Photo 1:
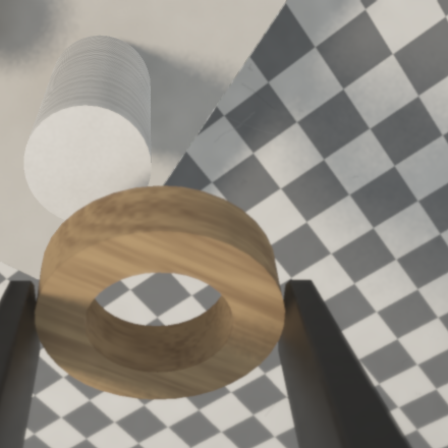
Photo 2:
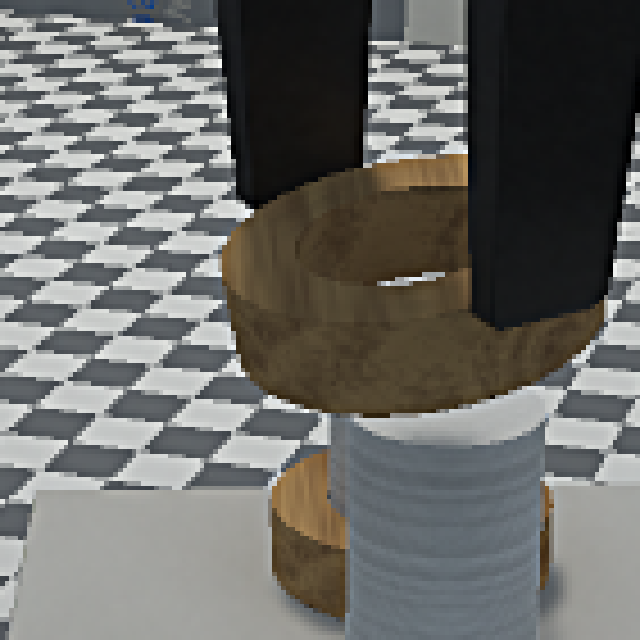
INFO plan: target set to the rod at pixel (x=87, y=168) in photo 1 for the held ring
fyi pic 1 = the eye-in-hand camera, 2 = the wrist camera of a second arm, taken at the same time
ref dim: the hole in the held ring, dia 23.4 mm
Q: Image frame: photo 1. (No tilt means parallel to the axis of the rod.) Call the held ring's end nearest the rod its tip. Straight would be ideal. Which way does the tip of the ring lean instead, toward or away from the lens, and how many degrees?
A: Toward the lens, 11°

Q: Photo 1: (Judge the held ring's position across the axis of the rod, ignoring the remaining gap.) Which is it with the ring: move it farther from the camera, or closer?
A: Move it closer to the camera, 11.7 mm.

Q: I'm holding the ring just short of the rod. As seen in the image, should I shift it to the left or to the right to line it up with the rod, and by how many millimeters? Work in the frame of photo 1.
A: To the left, 13.2 mm

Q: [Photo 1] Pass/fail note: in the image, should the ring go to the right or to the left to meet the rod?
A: To the left
